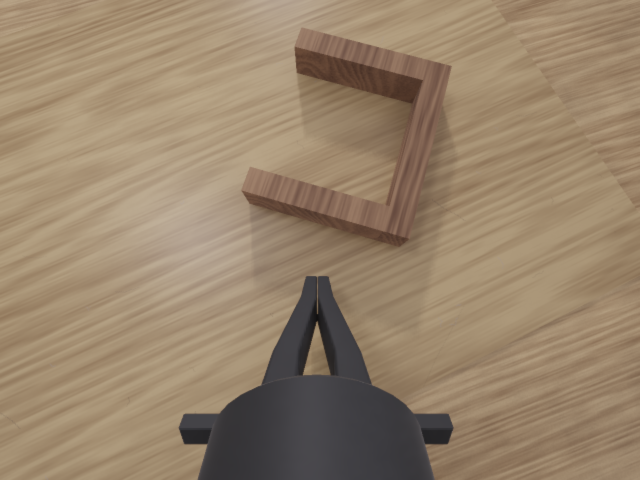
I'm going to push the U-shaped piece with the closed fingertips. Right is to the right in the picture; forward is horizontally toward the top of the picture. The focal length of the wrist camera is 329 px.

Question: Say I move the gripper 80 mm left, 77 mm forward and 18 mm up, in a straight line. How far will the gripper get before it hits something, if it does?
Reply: All the way

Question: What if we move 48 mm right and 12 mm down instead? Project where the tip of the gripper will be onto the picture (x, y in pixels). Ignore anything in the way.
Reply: (396, 291)

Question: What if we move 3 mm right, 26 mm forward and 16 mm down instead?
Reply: (321, 249)
